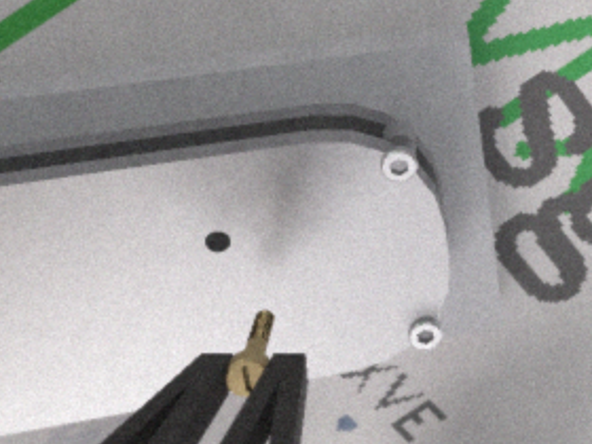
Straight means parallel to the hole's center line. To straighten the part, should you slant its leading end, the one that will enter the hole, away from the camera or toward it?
toward

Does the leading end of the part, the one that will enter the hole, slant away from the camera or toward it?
away

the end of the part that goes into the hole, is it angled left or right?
right

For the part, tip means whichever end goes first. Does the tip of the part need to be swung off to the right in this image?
No.

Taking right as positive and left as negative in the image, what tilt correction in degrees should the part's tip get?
-2.7°

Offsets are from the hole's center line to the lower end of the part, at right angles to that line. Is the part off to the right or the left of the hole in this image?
The right

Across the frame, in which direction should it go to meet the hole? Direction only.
left

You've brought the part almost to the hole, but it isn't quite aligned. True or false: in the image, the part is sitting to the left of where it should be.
False

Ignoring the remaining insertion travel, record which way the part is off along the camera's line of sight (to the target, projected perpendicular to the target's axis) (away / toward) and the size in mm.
Away, 7.0 mm
